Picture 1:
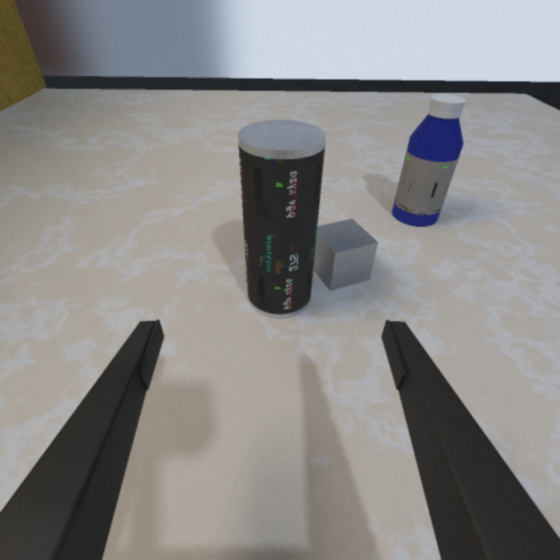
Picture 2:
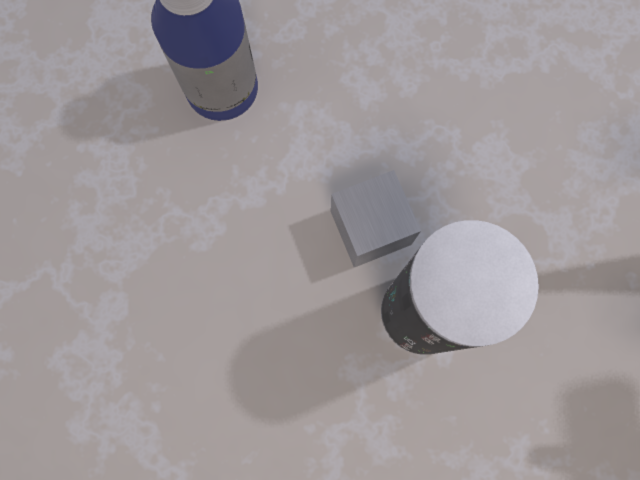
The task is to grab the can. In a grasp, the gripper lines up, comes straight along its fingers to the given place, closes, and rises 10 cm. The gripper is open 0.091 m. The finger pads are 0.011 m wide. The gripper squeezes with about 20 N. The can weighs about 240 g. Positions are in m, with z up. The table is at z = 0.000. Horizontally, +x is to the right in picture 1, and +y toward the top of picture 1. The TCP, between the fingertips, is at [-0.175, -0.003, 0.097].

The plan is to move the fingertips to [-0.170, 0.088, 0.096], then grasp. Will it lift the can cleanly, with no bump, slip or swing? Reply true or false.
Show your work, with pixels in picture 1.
Open fingertips: [207, 215] and [358, 216]
Their height above the table: 0.096 m
Way in: clear.
Between the pads: nothing. They close 0.006 m short of it.
Answer: false
